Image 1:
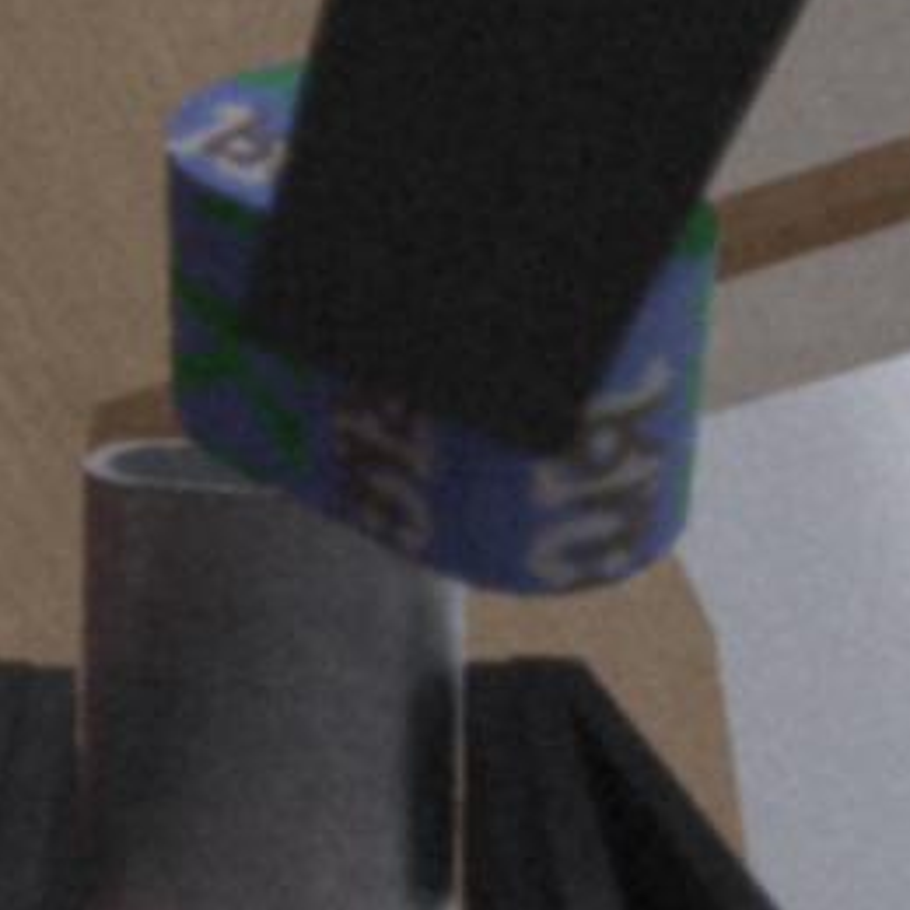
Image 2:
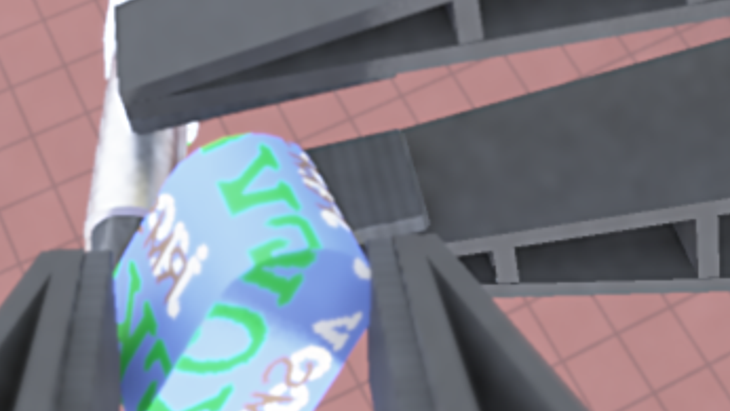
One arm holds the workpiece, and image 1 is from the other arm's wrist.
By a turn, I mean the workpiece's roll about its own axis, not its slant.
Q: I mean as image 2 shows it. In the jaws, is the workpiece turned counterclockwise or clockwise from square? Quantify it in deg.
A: clockwise, 30.9 deg

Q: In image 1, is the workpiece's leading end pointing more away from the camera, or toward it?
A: away

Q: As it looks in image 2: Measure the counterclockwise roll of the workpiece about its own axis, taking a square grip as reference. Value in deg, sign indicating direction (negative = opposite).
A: -30.9
